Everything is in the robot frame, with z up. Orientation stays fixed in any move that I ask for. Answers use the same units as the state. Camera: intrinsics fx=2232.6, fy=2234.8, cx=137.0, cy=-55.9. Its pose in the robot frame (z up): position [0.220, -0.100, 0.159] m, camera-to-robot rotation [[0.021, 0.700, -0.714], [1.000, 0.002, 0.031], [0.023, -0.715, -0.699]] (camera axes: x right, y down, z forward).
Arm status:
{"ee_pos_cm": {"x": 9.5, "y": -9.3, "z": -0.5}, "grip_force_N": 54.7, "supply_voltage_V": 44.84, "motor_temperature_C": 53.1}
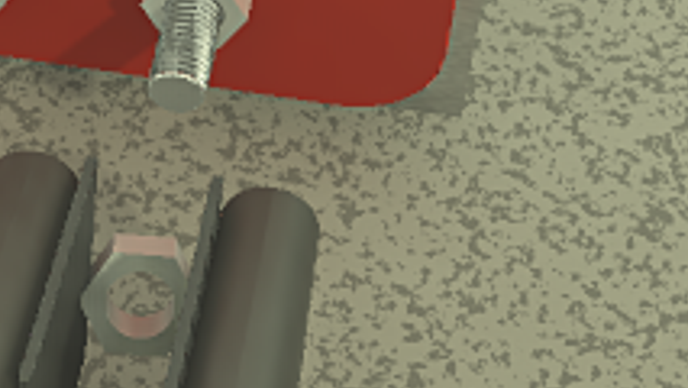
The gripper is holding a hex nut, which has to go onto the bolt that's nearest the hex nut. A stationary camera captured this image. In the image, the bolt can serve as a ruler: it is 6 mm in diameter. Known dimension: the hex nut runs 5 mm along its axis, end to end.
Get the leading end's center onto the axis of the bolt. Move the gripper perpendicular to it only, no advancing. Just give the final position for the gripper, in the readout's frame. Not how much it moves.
{"x": 9.5, "y": -9.4, "z": -0.4}
